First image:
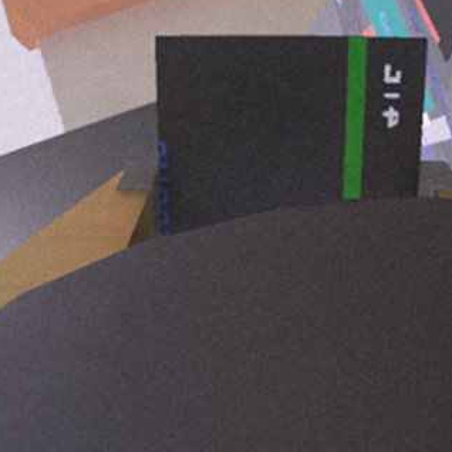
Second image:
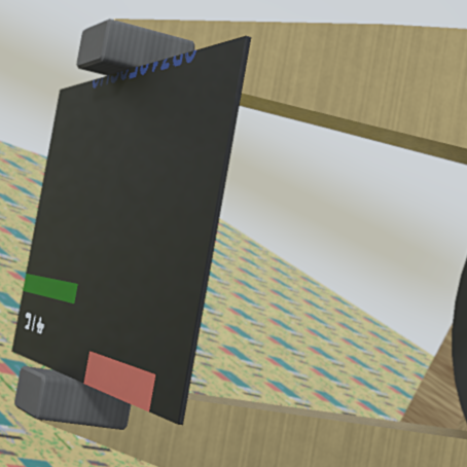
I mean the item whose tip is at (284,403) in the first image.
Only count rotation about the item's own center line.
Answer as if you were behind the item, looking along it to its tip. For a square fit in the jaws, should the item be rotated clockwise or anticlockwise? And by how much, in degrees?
0.0°
